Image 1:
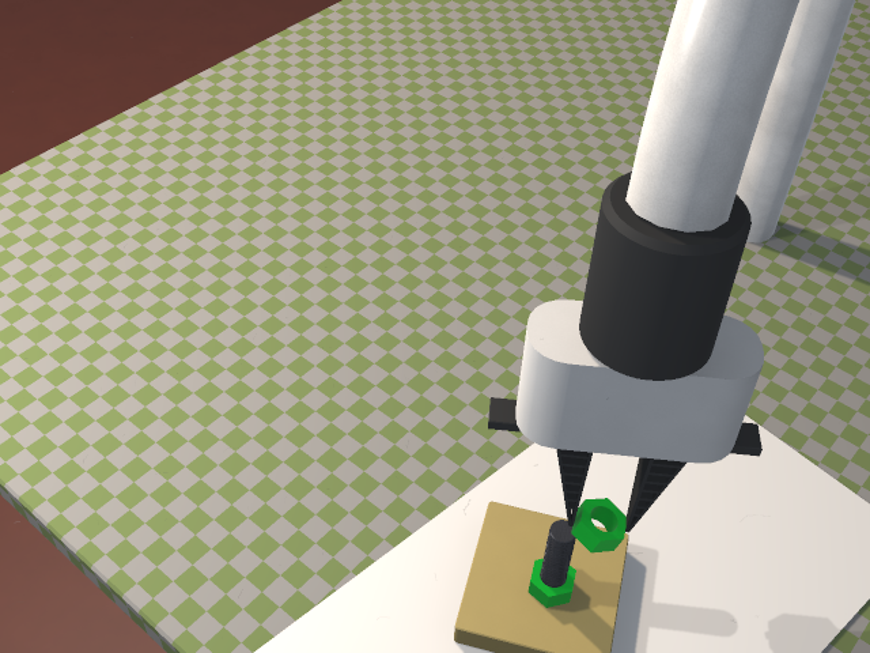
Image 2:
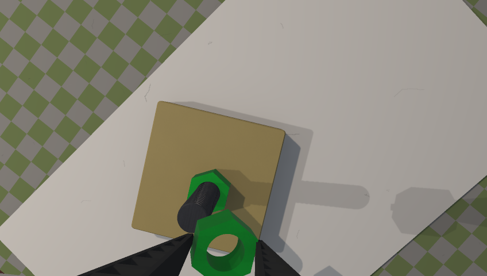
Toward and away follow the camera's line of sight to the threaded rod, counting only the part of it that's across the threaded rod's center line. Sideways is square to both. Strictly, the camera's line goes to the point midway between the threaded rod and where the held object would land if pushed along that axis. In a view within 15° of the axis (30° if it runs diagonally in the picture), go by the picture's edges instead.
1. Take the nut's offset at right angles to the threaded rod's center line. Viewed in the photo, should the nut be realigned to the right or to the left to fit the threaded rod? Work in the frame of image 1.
Left
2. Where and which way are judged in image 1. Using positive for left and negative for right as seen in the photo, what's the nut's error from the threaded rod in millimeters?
-16.7 mm
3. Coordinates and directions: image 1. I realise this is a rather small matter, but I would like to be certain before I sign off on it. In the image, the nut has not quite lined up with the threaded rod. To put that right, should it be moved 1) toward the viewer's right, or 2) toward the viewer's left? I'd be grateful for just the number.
2
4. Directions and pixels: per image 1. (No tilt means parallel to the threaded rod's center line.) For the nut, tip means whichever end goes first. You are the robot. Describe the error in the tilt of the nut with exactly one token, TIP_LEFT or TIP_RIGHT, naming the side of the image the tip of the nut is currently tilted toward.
TIP_LEFT
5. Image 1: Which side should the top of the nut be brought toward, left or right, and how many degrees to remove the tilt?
Left, 15°
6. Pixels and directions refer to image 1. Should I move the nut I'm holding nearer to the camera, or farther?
I should move it farther.
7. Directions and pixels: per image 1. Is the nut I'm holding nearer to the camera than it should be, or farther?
It's nearer than it should be.
